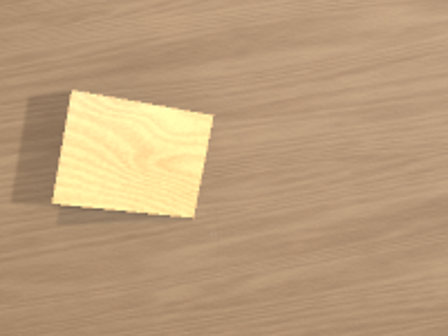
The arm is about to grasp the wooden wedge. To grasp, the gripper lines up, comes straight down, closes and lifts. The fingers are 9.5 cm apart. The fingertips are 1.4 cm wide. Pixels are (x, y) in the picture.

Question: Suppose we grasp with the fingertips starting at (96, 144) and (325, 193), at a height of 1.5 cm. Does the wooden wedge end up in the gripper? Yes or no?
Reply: No
